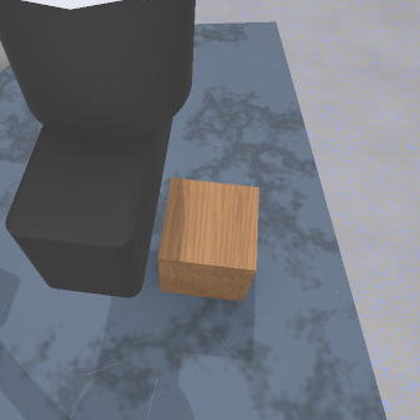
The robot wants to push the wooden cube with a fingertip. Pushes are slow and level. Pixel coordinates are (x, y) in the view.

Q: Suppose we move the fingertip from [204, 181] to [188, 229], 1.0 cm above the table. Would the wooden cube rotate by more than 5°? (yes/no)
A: yes
